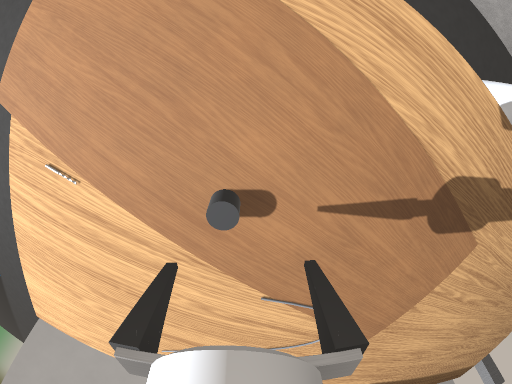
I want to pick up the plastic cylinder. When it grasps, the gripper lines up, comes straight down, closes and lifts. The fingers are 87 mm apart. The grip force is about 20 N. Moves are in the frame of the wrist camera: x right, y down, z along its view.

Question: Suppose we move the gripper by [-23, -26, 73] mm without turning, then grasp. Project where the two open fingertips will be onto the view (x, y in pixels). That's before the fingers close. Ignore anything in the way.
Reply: [177, 217] and [266, 215]

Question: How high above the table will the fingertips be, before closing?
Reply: 11 mm

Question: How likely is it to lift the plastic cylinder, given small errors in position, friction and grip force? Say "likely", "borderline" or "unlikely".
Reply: borderline
